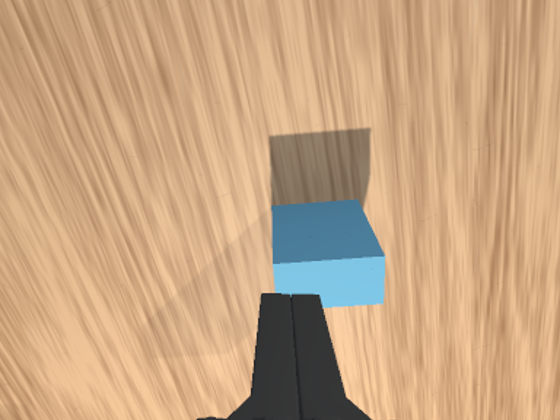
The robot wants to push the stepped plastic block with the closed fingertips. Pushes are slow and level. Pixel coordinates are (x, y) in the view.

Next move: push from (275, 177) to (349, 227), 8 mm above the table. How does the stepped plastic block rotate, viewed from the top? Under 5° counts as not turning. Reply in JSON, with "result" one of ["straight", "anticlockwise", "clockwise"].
{"result": "clockwise"}
